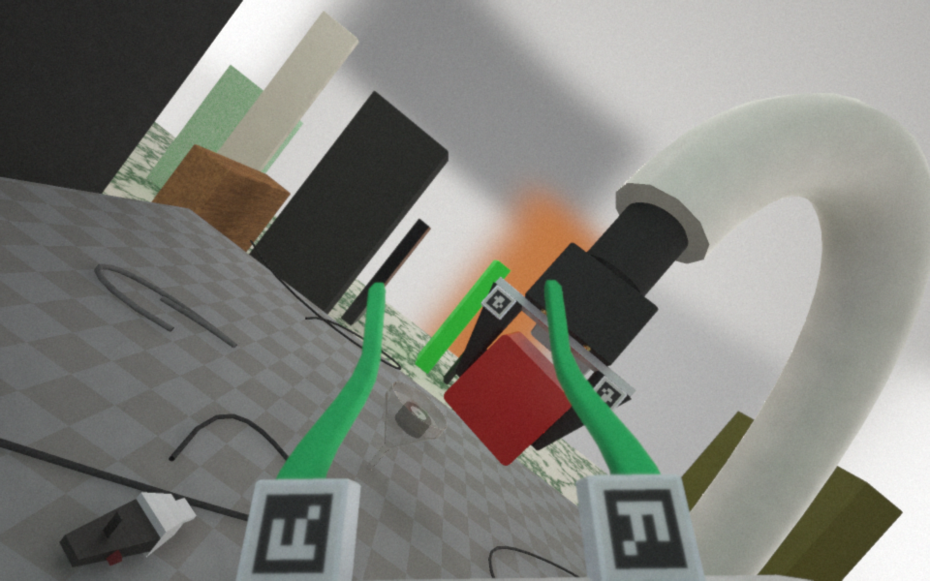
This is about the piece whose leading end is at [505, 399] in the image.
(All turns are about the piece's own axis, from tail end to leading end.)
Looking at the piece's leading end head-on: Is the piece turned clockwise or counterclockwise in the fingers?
clockwise

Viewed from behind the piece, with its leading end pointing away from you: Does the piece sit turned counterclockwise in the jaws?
yes

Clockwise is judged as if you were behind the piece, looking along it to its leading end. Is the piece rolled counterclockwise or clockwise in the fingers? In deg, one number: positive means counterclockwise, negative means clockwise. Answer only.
5
